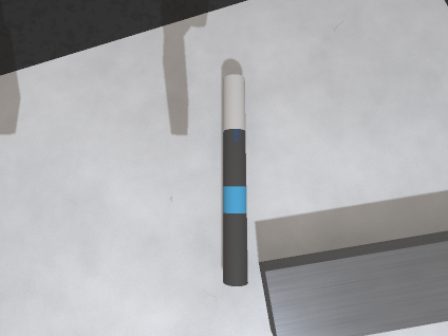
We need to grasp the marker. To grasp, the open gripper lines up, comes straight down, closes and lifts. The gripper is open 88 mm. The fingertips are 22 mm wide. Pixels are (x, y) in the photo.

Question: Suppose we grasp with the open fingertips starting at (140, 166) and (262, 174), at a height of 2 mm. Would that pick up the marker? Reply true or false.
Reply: true
